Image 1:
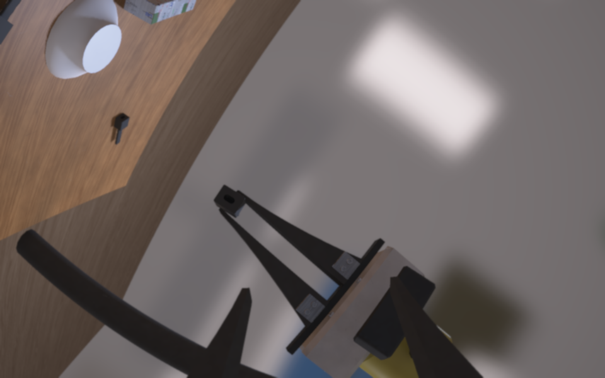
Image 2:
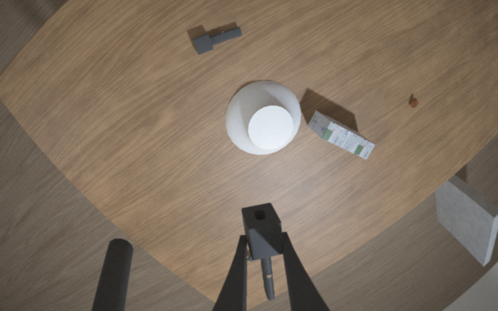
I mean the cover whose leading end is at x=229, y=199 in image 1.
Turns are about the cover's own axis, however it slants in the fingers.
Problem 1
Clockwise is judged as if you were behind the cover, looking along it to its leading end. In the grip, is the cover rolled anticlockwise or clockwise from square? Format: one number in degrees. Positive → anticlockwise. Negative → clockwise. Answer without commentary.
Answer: -11
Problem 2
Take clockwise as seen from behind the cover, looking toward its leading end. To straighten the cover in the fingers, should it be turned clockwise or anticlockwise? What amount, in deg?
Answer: anticlockwise, 11°
